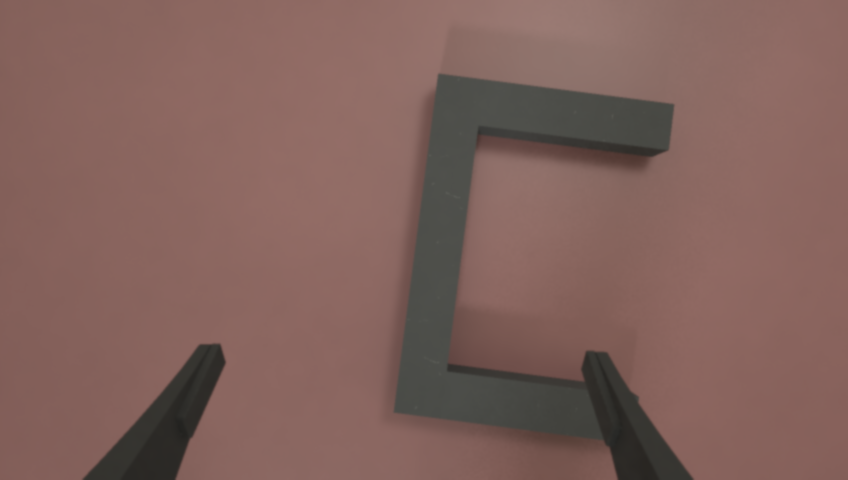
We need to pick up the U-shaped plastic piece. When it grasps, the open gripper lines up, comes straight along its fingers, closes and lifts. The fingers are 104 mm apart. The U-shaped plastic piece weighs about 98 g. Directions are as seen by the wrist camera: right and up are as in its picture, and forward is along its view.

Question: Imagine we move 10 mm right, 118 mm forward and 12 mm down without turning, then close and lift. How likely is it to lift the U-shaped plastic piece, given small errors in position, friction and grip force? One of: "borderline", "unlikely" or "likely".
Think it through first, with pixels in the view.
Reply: Open fingertips: [331, 325] and [529, 328]
Their height above the table: -27 mm
Way in: a finger hits the U-shaped plastic piece at [550, 423].
Answer: unlikely
